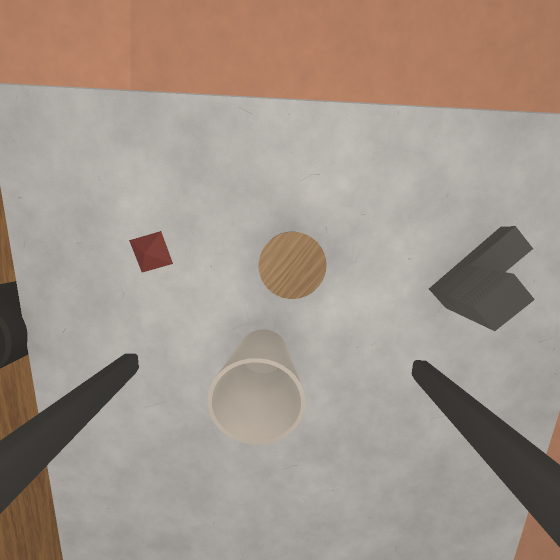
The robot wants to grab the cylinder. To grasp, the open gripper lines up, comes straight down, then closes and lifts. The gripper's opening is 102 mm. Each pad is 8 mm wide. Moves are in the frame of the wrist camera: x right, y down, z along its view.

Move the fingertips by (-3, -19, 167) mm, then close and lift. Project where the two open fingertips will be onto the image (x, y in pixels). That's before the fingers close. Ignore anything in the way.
(226, 291) and (324, 293)

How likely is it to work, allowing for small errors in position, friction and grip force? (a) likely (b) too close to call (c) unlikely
c

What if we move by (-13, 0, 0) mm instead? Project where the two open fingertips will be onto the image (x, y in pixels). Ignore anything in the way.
(103, 361) and (377, 367)

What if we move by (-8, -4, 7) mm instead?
(129, 344) and (383, 350)
